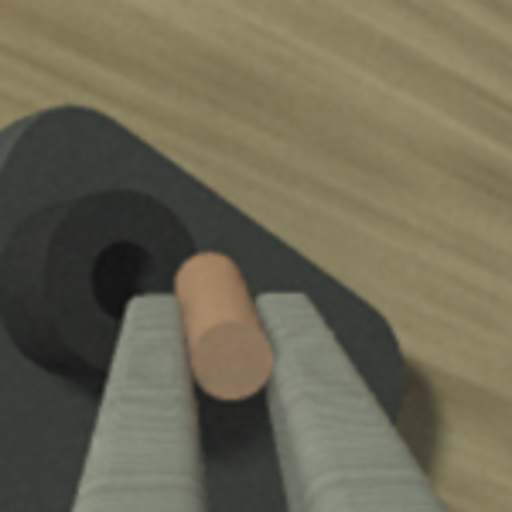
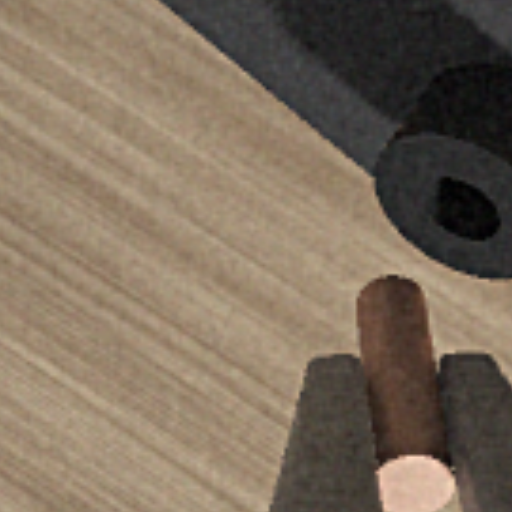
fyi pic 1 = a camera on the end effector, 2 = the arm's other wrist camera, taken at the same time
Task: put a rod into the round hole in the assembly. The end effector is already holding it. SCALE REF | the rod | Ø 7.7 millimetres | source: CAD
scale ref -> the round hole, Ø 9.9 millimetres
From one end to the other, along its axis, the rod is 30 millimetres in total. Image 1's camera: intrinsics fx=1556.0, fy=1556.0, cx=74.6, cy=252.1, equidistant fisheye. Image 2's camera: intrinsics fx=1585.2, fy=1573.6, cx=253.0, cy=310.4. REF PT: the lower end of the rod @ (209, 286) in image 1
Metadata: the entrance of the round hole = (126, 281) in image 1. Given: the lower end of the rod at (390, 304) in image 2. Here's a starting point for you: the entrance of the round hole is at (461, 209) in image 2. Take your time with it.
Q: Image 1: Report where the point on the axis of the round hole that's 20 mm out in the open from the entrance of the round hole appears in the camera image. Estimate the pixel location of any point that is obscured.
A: (217, 265)
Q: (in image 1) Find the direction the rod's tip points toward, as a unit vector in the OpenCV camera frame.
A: [0.01, -0.21, 0.98]
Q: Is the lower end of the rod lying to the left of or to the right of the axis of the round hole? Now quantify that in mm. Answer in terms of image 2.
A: left, 1 mm
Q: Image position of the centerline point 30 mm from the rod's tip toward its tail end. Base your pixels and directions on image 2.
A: (412, 486)
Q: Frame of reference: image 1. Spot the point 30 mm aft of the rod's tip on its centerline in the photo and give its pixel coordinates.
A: (232, 360)
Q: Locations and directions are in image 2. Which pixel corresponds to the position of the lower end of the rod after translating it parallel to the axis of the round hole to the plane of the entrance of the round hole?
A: (460, 196)
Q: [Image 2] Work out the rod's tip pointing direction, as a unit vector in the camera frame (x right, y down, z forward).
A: [0.00, -0.58, 0.82]
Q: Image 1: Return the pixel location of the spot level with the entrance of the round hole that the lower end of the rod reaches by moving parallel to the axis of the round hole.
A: (128, 298)
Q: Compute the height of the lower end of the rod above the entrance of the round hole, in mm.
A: 18 mm
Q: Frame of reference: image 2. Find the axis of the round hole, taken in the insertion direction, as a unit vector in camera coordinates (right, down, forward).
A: [0.49, -0.70, 0.51]
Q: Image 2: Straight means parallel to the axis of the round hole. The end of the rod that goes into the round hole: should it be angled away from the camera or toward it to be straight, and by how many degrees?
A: Toward the camera, 28°
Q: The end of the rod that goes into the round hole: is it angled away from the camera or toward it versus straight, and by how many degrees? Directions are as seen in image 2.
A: Away from the camera, 28°
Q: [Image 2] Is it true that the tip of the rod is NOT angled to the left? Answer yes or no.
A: no
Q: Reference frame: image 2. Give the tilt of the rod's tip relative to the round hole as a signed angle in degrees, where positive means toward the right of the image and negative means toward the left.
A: -22°
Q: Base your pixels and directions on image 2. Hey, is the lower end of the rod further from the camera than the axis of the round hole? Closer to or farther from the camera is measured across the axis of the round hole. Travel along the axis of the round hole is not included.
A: no
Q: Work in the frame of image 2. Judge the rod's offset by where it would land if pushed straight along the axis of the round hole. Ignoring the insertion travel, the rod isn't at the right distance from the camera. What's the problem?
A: It's too close to the camera.
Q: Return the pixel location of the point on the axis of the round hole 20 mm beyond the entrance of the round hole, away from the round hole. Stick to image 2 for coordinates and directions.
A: (383, 331)
